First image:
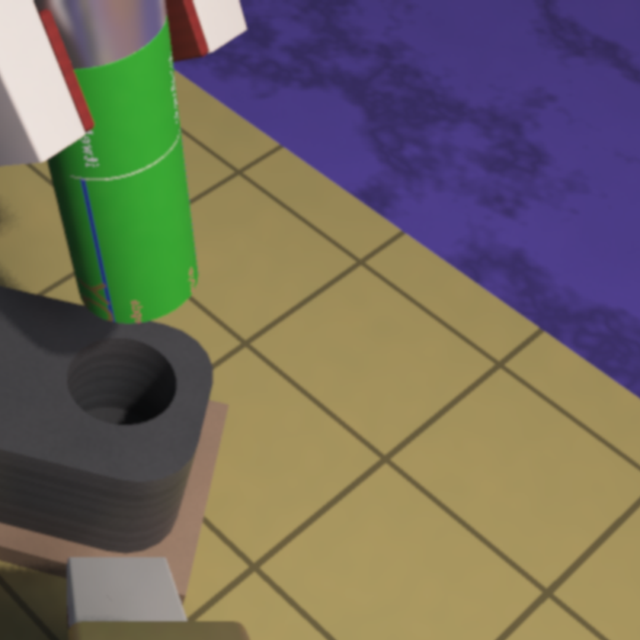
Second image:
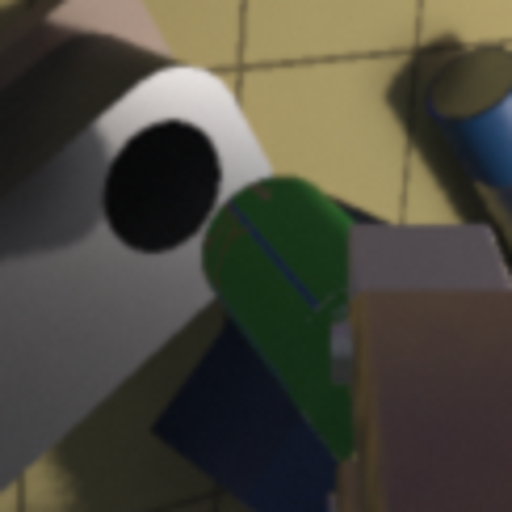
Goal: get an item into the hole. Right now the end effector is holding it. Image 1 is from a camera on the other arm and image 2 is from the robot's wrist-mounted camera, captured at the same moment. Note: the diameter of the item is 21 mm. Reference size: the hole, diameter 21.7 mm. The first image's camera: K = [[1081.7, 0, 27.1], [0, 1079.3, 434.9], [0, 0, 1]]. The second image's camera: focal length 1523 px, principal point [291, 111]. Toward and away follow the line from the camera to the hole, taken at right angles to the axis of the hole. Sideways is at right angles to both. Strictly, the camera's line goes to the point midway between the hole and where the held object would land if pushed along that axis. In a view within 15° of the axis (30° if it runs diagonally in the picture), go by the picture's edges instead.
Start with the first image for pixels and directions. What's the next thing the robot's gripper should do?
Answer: Swing the item's rear end 14° right, pivoting on its tip. Then slide it straight in.

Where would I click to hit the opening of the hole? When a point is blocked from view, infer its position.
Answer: [121, 380]

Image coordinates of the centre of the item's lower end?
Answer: [138, 281]

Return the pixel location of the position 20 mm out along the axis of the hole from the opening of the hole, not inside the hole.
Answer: [132, 312]

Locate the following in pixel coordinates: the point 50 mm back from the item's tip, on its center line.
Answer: [90, 22]

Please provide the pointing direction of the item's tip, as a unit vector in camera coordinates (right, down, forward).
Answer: [0.21, 0.61, 0.76]

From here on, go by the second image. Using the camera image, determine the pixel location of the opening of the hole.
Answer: [164, 186]

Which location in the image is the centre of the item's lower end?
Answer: [269, 242]

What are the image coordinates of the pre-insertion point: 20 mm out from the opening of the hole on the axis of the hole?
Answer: [235, 224]

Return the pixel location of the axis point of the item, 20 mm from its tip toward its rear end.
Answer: [328, 311]

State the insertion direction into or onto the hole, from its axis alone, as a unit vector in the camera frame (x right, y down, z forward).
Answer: [-0.59, -0.23, 0.77]

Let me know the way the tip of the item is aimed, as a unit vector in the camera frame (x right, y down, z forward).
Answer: [-0.40, -0.38, 0.84]

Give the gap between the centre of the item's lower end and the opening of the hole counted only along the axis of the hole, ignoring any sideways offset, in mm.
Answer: 28.4 mm

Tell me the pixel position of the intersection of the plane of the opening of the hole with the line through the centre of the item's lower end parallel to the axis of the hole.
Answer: [164, 186]

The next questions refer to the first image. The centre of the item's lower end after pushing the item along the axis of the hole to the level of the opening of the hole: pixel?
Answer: [121, 380]
